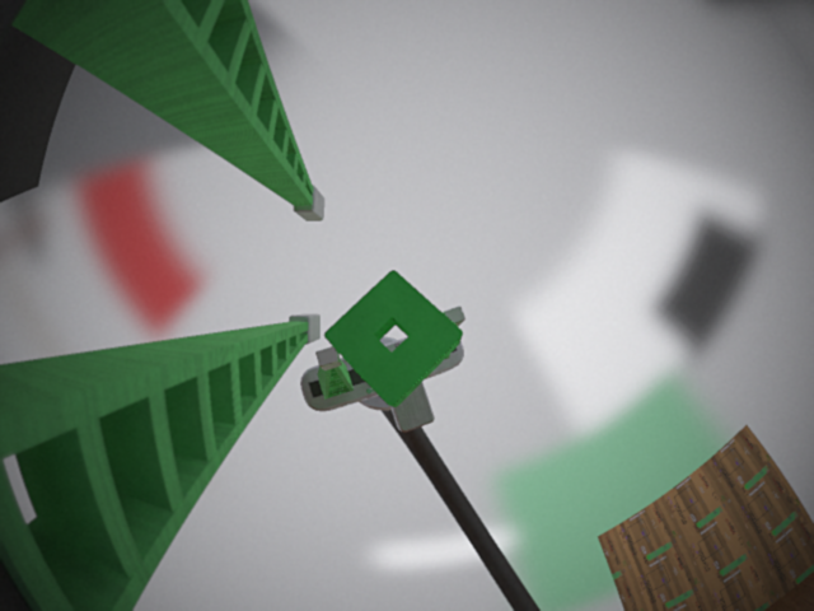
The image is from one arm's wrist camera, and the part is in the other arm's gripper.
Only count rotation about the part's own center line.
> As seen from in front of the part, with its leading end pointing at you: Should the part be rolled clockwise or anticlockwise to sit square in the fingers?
clockwise
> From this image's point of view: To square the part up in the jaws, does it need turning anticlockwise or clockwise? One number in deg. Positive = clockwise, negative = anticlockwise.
24.9
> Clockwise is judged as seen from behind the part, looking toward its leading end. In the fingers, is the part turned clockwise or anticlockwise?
clockwise
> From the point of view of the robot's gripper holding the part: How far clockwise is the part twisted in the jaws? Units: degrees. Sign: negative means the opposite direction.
24.9
